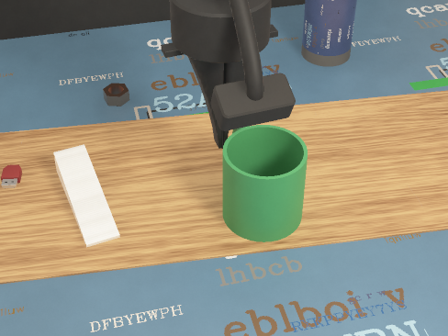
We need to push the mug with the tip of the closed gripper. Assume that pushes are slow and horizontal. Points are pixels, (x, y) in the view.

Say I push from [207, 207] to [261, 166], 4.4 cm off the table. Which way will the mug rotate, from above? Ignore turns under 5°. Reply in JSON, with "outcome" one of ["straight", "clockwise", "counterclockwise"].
{"outcome": "clockwise"}
